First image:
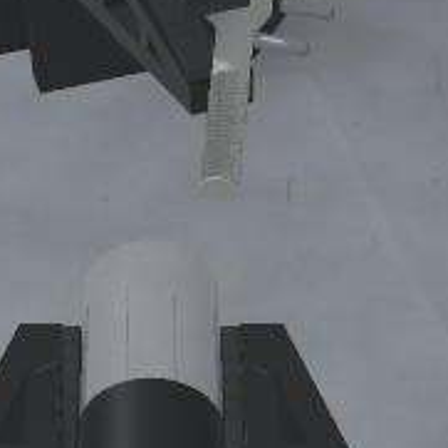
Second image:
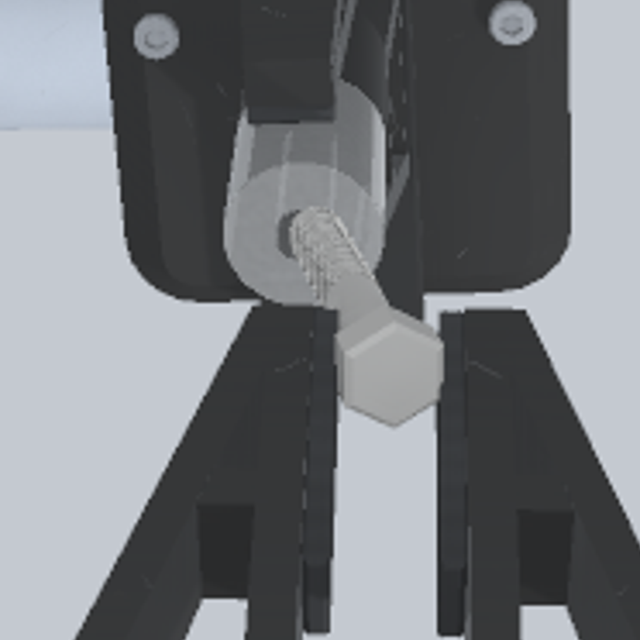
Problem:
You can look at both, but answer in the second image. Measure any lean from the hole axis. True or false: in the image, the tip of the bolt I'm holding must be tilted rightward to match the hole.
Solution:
True
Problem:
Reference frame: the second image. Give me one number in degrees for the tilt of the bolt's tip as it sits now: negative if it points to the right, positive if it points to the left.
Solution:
+12°
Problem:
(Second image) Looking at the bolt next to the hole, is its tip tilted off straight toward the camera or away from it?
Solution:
Its tip is tilted off away from the camera.
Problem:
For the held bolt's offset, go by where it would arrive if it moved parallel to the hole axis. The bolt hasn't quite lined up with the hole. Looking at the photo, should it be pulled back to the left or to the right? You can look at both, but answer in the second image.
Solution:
It should be pulled back to the left.
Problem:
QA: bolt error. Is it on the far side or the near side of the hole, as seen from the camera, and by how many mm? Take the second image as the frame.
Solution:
Near side, 6.8 mm
